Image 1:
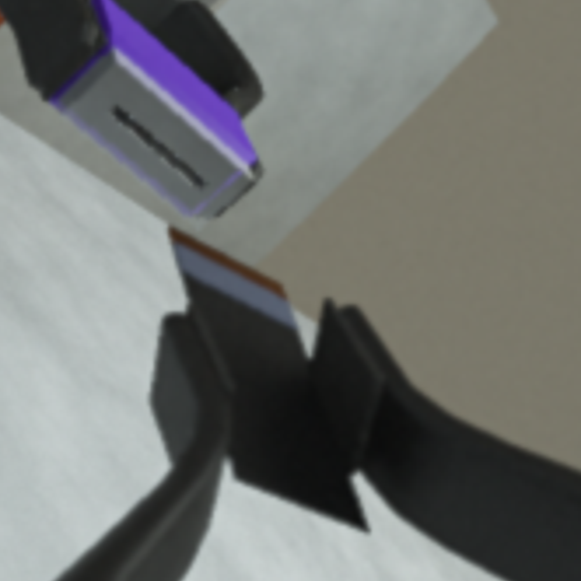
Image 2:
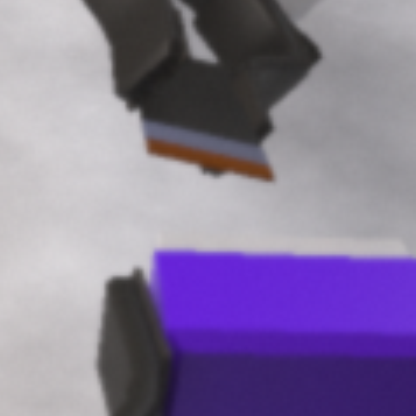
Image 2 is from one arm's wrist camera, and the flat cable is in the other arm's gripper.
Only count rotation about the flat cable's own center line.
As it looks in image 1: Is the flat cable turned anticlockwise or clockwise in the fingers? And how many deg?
Clockwise, 28°
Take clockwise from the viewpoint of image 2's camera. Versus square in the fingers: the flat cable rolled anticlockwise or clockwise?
Anticlockwise
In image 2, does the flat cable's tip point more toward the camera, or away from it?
Toward
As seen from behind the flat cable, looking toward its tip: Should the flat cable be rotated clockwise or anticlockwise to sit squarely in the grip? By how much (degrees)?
Anticlockwise, 28°
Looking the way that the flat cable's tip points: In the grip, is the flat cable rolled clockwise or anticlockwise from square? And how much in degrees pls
Clockwise, 28°
